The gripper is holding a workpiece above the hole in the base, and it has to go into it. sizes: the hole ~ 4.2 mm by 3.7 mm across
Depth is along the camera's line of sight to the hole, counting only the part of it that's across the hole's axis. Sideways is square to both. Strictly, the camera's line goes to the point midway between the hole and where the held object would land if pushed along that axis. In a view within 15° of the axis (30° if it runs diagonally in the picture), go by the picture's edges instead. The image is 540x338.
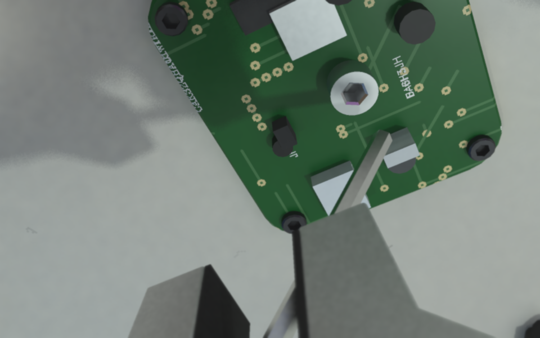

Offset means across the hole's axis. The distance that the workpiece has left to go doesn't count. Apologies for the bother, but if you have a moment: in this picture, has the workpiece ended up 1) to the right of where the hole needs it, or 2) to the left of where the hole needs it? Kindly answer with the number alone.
1
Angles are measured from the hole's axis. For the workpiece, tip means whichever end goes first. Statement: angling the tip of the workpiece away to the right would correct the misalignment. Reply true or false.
false
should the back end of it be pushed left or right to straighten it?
right
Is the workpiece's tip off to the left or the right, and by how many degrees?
The right, 33°
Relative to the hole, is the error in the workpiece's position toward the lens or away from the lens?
Away from the lens
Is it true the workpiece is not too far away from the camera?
No
